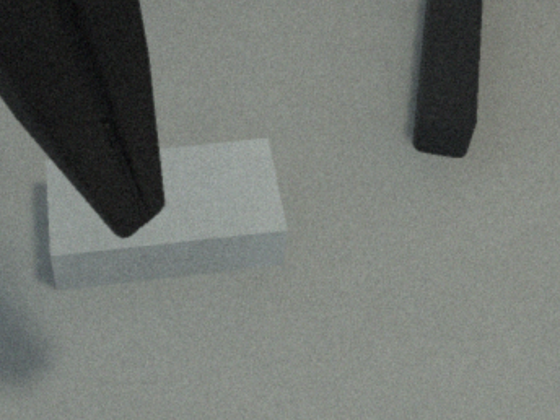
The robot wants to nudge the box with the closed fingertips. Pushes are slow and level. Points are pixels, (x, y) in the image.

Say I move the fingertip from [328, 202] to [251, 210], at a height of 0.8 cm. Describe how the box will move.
It slides along with almost no turn.
